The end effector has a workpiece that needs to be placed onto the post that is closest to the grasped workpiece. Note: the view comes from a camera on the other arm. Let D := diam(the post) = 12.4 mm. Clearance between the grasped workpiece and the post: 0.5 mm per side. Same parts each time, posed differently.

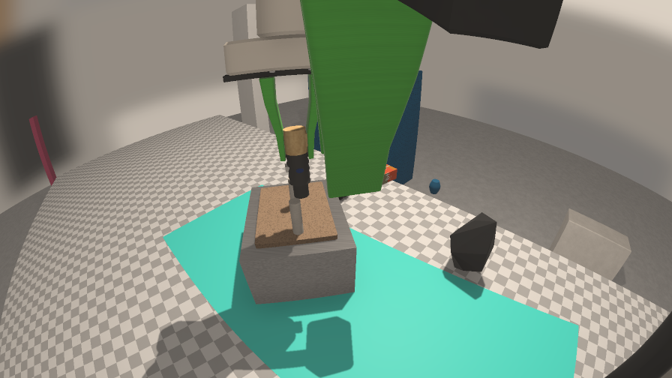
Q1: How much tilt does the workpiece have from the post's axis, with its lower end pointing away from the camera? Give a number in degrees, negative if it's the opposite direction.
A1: -3.4
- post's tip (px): [294, 201]
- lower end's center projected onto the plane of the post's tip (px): [301, 195]

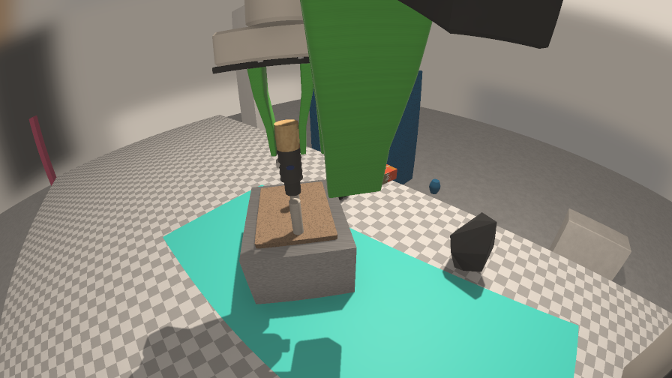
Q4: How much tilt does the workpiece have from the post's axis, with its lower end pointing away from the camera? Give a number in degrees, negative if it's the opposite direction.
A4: +0.1
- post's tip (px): [294, 201]
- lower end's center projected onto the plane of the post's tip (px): [294, 201]

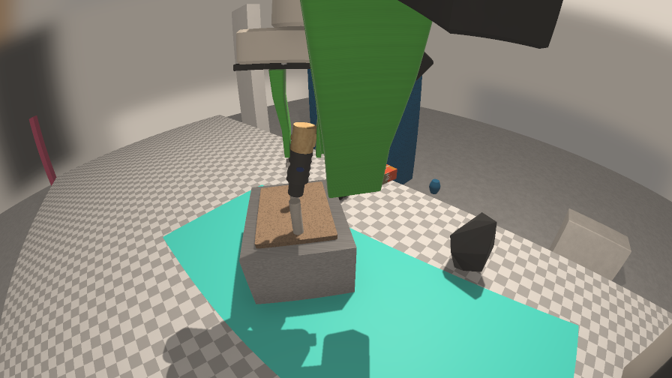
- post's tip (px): [294, 201]
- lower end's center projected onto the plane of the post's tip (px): [296, 199]

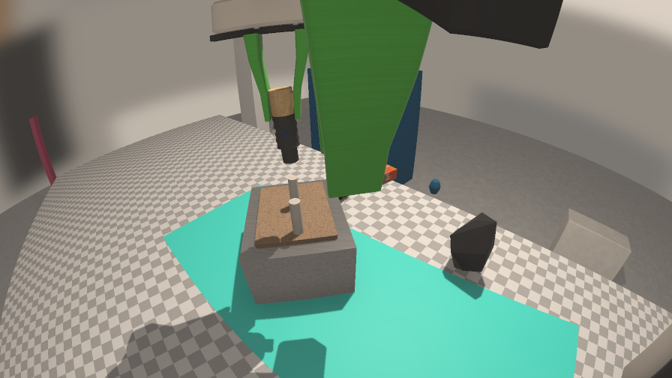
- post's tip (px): [294, 201]
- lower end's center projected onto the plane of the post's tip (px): [294, 195]

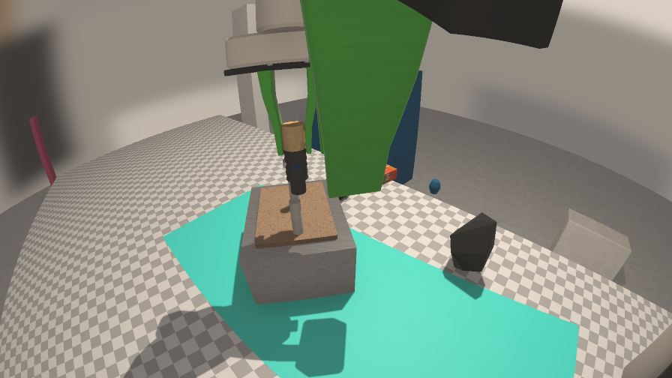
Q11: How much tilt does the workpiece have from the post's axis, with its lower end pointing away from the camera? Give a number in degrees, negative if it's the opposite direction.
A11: -2.1
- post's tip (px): [294, 201]
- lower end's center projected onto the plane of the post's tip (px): [299, 196]
